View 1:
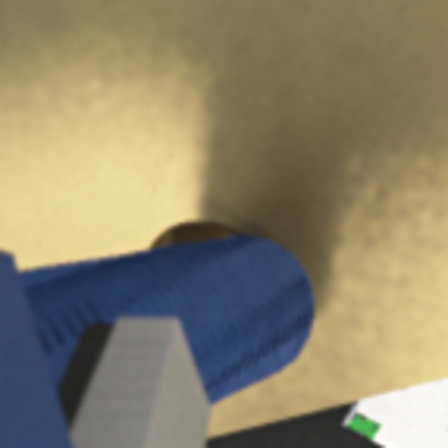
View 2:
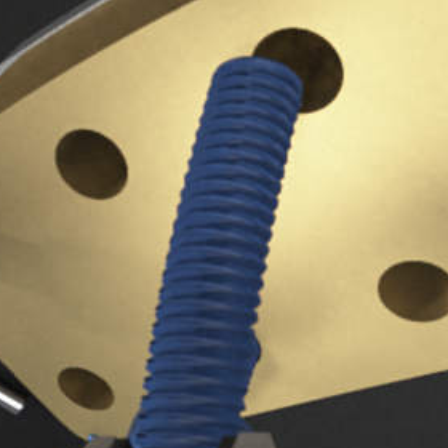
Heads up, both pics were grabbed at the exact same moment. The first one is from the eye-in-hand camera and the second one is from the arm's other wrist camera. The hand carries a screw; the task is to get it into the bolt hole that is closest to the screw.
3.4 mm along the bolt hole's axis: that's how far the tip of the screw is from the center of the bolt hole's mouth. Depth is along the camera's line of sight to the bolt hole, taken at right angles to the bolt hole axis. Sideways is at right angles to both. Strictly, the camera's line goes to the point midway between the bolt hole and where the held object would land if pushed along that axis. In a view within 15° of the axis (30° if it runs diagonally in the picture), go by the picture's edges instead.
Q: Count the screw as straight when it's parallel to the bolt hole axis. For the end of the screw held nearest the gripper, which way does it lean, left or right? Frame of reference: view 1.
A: left

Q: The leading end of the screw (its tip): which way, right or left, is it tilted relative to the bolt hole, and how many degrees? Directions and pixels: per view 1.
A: Right, 13.1°

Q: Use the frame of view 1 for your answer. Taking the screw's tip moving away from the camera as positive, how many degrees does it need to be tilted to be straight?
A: -23.8°
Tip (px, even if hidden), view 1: [249, 306]
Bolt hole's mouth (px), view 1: [211, 285]
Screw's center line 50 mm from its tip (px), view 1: [66, 364]
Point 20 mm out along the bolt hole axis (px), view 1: [152, 389]
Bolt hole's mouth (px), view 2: [296, 72]
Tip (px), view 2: [258, 81]
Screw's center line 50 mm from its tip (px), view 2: [196, 377]
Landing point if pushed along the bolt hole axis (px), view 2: [264, 72]
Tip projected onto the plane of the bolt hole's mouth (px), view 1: [258, 289]
